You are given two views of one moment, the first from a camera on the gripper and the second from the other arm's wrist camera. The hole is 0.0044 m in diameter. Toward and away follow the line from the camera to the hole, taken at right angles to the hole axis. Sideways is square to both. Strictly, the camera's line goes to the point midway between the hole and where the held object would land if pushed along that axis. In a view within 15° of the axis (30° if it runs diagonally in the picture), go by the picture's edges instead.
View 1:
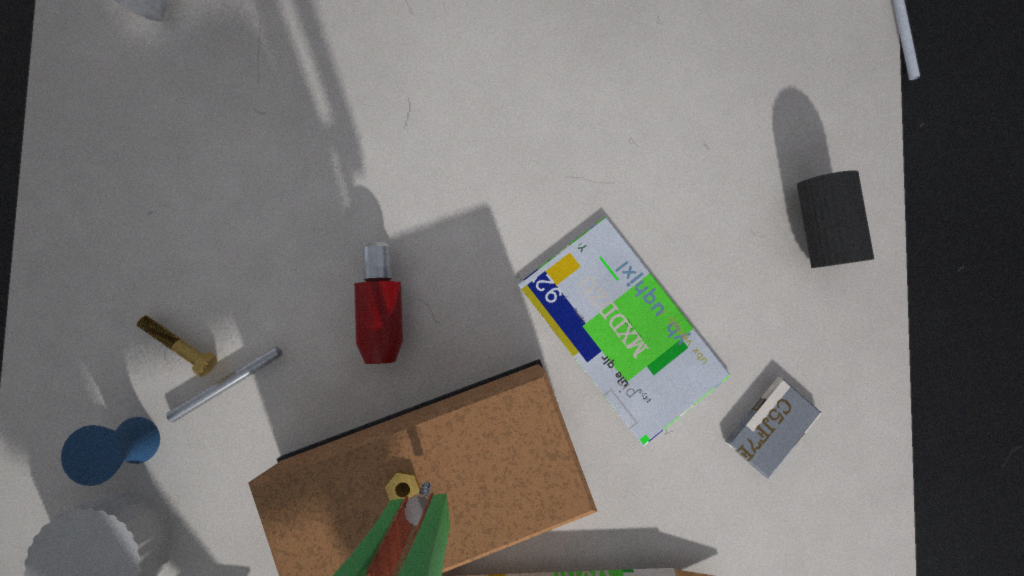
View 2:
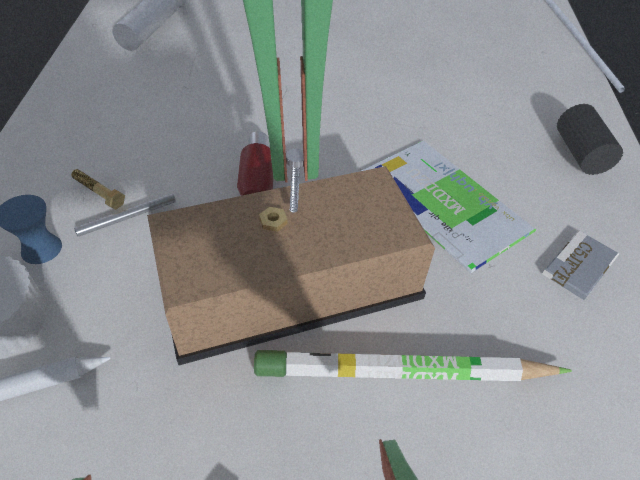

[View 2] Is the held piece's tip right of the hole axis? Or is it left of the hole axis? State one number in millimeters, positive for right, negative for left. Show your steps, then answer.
Tip at x=293, y=209, hole at x=273, y=216
Gap along the axis ≈ 2.5 mm
Pushed straight in, it lands at x=293, y=214
Its miss has a component of 20.4 px right
Scale that way ≈ 2.76 px/mm
Offset = 20.4 / 2.76 = 7.4 mm
Answer: 7.4

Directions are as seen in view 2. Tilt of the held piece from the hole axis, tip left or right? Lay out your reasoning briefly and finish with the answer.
Tip at x=293, y=209
20 mm back along its center line: x=295, y=166
If it were straight, that would be at x=293, y=168
The difference has a component of 2.4 px right
At about 3.0 px/mm, that's 2.4 / 3.0 = 0.8 mm
Its back end leans asin(0.8 / 20) = 2° that way, so its tip points left
Answer: Left

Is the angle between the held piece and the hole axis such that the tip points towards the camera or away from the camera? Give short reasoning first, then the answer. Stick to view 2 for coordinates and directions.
If it were straight, the held piece would be seen about 44° from end-on
It's seen about 46° from end-on
Its back end leans 46 - 44 = 2° away from the camera, so its tip points towards the camera
Answer: Towards

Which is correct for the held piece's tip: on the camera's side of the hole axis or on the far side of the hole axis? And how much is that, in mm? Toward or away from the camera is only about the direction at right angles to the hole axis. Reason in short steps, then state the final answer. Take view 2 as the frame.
View 2: tip at x=293, y=209, hole at x=273, y=216
View 1: tip at x=426, y=486, hole at x=402, y=489
Let g be the gap along the axis, d the offset away from view 2's camera, and s the offset to the right in view 2
s ≈ 7.4 mm
In view 2 it looks 2.2 mm out along the axis: 0.68 g + 0.73 d - 0.02 s = 2.2
In view 1 it looks -3.7 mm out along the axis: 0.31 g - 0.8 d - 0.51 s = -3.7
Solving: g = 2.5 mm, d = 0.9 mm
Answer: Far side, 0.9 mm
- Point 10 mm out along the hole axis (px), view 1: x=397, y=500
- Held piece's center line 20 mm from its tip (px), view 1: x=420, y=505
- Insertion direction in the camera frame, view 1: [-0.04, 0.08, 1.00]
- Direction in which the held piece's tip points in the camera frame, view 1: [-0.07, 0.12, 0.99]
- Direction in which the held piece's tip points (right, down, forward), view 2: [-0.08, 0.67, 0.74]
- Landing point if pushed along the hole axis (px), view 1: x=427, y=484

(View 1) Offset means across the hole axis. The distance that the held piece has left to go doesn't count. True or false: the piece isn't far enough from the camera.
True

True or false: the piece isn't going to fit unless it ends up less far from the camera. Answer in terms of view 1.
False
